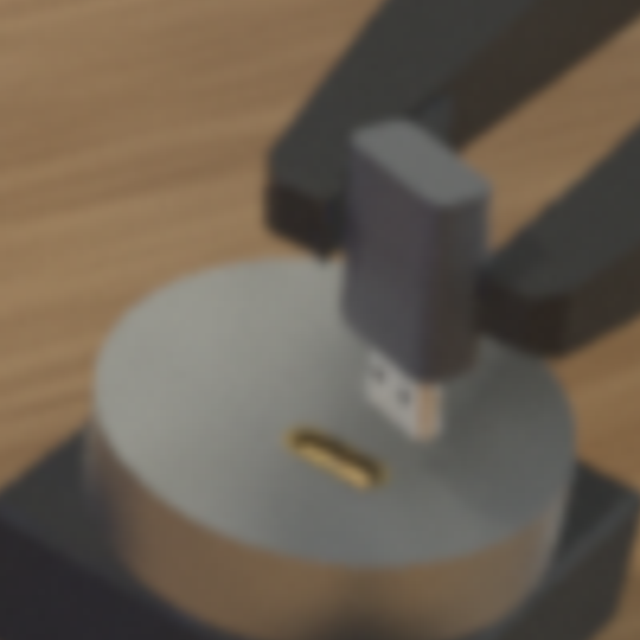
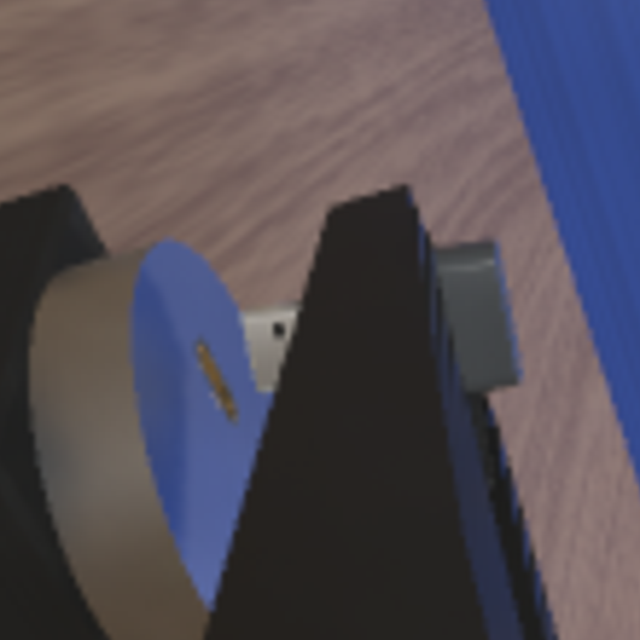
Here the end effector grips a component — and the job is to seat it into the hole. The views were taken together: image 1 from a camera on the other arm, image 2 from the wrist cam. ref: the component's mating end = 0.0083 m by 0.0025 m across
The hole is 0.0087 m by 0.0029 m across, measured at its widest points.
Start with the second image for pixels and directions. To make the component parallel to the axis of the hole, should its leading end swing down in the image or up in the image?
Down
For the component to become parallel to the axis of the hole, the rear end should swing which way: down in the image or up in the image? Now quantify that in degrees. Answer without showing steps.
Up, 7°
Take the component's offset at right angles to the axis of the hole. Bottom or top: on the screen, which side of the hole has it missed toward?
top
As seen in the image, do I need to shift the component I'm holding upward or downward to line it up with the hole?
downward
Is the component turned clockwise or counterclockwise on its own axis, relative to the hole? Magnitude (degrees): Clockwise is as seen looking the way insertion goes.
Clockwise, 24°
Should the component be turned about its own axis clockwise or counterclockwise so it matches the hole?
Counterclockwise
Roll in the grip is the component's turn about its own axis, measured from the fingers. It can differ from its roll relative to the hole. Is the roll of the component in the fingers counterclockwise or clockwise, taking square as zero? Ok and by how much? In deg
Clockwise, 23°
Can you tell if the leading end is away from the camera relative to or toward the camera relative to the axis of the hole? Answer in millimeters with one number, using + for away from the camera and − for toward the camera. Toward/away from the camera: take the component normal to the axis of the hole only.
-4
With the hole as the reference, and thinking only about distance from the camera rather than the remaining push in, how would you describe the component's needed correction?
Further from the camera
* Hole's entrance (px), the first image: (336, 457)
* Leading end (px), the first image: (402, 415)
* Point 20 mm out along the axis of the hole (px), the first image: (372, 268)
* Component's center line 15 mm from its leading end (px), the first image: (413, 261)
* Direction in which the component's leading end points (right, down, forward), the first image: [0.01, 0.82, 0.57]
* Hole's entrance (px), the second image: (216, 381)
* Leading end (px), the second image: (250, 351)
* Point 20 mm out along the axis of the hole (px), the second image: (413, 328)
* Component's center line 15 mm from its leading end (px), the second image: (408, 327)
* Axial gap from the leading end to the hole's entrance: 5 mm
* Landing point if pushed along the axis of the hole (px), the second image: (197, 366)
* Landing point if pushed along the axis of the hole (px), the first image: (391, 464)
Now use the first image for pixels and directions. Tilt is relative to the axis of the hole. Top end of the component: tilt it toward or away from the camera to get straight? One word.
toward
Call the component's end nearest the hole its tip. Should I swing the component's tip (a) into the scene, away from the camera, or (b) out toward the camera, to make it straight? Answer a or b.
a
